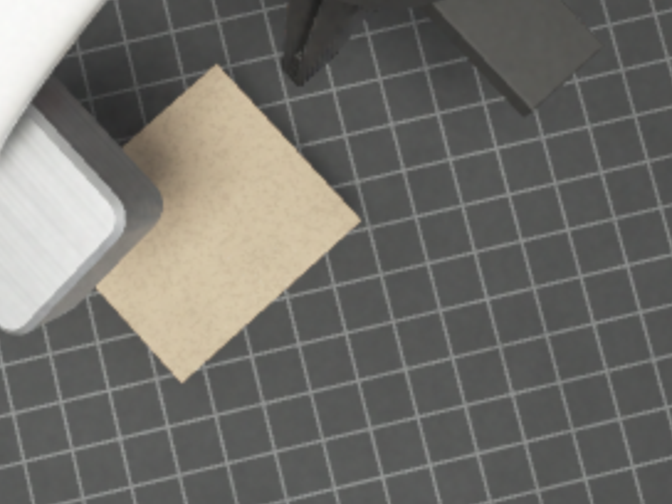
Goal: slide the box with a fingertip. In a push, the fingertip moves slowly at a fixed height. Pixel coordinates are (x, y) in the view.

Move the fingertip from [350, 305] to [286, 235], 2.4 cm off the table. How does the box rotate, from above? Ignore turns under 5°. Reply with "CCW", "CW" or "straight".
CCW
